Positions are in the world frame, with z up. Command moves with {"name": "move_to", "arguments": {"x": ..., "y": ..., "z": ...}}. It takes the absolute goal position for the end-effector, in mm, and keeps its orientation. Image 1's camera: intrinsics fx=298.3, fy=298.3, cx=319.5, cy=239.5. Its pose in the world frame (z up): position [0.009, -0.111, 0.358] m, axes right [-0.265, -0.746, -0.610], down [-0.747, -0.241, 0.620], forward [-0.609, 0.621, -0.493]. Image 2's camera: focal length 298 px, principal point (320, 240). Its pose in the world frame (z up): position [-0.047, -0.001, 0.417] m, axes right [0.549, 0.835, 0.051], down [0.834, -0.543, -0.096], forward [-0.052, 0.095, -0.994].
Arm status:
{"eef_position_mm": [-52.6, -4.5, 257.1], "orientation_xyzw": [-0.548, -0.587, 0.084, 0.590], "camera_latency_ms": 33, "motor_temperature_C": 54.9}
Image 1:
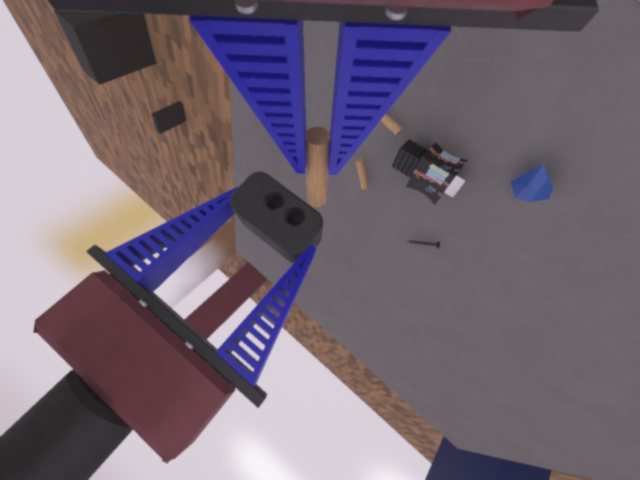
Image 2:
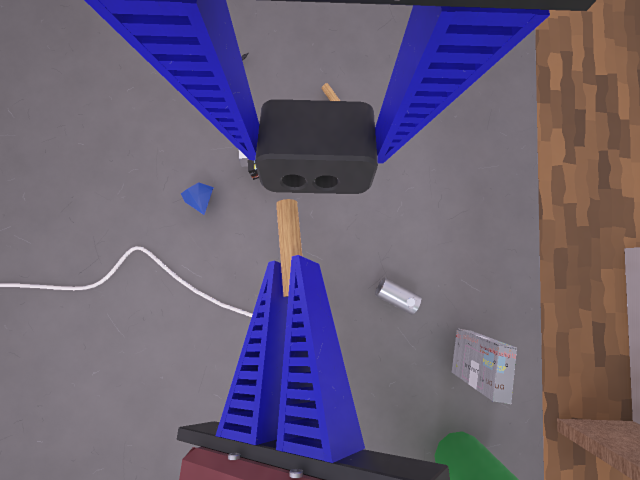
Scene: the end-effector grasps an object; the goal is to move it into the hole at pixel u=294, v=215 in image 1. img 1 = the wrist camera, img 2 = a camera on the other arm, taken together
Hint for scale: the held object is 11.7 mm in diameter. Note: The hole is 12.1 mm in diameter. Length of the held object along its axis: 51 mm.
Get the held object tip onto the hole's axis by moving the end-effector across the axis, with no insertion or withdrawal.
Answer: {"name": "move_to", "arguments": {"x": -54.0, "y": 1.5, "z": 272.2}}
